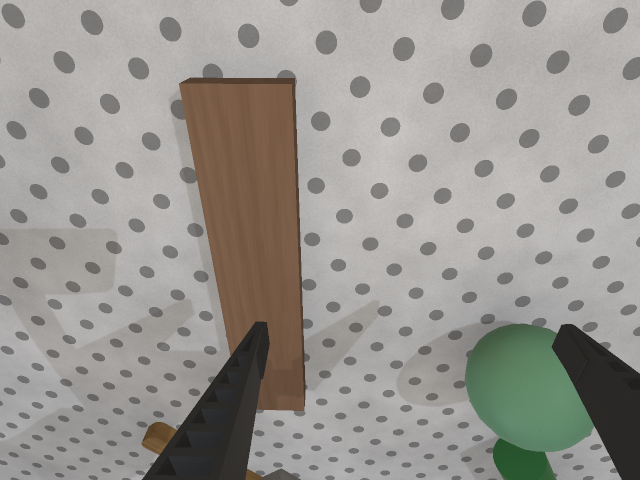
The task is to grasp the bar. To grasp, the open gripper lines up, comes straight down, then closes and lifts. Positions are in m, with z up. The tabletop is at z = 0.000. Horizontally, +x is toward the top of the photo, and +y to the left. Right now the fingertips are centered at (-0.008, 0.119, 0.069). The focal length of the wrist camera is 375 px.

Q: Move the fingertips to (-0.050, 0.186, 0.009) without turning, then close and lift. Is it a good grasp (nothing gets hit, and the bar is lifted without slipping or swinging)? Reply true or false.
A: true

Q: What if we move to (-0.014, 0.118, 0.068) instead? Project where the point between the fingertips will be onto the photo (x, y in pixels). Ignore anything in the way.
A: (408, 343)

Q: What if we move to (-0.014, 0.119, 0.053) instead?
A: (400, 313)

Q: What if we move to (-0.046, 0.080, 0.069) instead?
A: (497, 406)

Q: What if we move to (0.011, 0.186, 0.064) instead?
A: (206, 275)
